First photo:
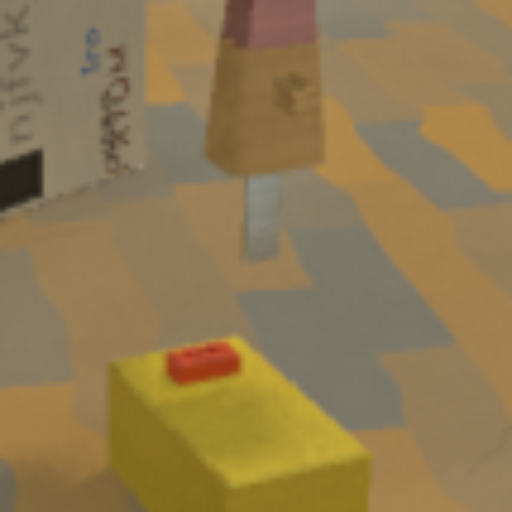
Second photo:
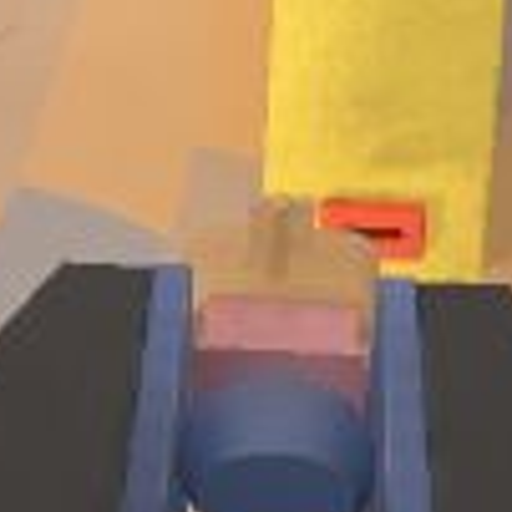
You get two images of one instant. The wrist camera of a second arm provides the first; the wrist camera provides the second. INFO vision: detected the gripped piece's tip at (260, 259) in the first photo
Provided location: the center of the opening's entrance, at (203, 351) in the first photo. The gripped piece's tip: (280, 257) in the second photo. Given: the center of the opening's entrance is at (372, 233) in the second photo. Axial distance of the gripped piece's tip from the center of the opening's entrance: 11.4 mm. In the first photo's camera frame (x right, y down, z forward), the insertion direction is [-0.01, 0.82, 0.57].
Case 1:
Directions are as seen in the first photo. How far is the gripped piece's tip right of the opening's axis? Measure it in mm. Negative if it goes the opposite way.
7.0
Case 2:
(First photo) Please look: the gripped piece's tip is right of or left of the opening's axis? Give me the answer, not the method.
Right
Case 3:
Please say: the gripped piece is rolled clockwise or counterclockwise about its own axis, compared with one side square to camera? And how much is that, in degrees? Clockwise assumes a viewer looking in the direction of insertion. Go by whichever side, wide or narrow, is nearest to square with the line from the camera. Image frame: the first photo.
Hard to tell from this view: probably between 1° counterclockwise and 56° counterclockwise. I'd look again from closer, or from another side.
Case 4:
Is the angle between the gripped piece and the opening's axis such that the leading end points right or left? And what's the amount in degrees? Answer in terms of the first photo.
0°
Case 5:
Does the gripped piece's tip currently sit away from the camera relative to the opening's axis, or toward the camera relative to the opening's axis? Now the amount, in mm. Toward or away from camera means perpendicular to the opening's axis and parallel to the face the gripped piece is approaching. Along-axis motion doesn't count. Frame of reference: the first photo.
Away, 3.6 mm
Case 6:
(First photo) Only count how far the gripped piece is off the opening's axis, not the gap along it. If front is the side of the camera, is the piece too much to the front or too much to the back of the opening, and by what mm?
Too much to the back, 3.6 mm.
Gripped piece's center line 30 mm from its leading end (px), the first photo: (270, 19)
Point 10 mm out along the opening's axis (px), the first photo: (204, 280)
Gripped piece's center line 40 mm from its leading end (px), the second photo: (277, 431)
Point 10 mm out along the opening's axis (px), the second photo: (379, 260)
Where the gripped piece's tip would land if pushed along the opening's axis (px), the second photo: (281, 227)
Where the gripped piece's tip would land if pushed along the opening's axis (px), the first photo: (256, 341)
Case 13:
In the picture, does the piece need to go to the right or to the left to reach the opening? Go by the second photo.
It needs to go to the right.
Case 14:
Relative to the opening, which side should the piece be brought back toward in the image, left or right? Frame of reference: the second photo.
Right
